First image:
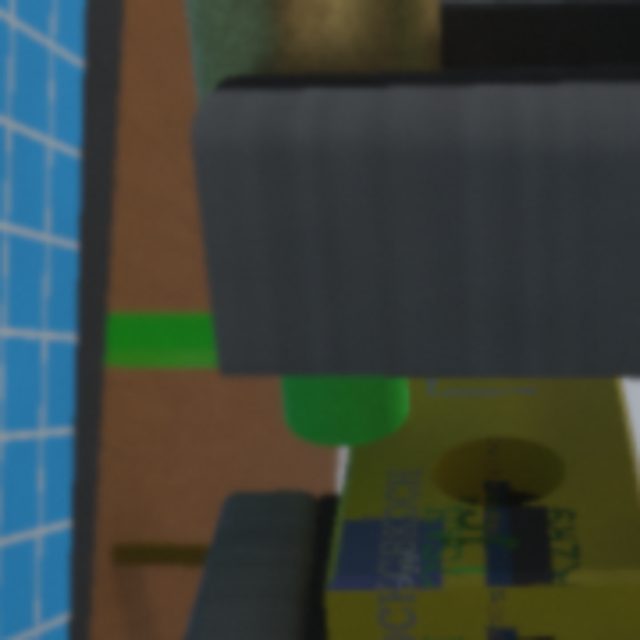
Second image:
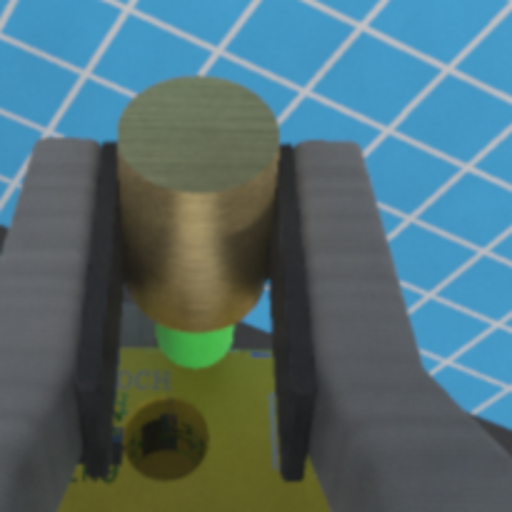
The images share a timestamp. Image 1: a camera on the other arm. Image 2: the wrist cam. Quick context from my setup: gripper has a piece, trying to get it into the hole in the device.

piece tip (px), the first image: (347,417)
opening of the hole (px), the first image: (498,470)
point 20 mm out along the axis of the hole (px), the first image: (492,200)
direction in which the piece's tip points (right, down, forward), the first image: [0.03, 0.91, 0.42]
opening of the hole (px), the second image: (166,437)
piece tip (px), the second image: (194,334)
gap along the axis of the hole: 2.9 mm
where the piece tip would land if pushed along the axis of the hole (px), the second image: (194,348)
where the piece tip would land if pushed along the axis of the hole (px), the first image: (350,452)
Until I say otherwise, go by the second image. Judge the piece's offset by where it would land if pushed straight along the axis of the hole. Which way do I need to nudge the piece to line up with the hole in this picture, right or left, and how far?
Left, 3.2 mm
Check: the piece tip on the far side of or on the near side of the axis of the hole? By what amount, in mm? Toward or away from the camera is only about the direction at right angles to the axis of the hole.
far side, 10.5 mm
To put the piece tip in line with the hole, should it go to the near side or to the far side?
near side
